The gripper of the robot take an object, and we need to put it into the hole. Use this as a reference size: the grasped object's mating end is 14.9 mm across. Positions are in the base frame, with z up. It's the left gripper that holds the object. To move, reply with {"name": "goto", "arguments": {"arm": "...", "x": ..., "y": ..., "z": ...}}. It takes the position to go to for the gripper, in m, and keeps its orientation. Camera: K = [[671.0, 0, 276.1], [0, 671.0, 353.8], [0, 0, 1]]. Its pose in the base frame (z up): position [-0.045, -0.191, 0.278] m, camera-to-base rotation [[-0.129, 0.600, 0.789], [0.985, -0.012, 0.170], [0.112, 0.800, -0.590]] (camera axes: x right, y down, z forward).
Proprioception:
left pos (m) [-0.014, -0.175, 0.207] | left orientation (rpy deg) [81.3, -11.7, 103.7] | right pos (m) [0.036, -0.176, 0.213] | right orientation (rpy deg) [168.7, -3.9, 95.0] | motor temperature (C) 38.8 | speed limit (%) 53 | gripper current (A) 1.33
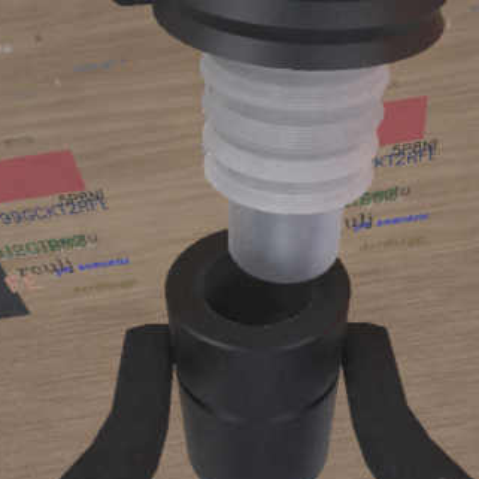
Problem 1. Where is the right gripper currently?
[0.036, -0.176, 0.213]

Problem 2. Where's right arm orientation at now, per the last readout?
[168.7, -3.9, 95.0]

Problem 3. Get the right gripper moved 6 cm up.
{"name": "goto", "arguments": {"arm": "right", "x": 0.036, "y": -0.176, "z": 0.273}}

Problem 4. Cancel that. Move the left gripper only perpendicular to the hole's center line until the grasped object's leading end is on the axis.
{"name": "goto", "arguments": {"arm": "left", "x": -0.014, "y": -0.179, "z": 0.210}}
